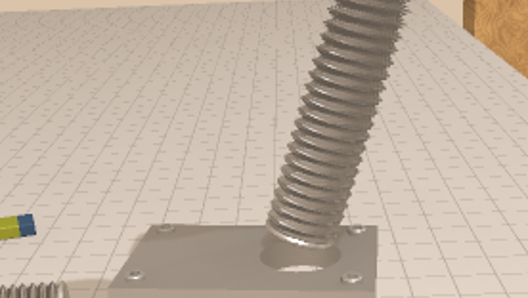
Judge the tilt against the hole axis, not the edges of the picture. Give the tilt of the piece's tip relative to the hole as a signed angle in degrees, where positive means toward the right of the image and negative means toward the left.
-17.9°
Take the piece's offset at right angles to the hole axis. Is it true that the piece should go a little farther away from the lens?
No
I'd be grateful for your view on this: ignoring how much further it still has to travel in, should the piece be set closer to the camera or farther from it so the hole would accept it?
closer
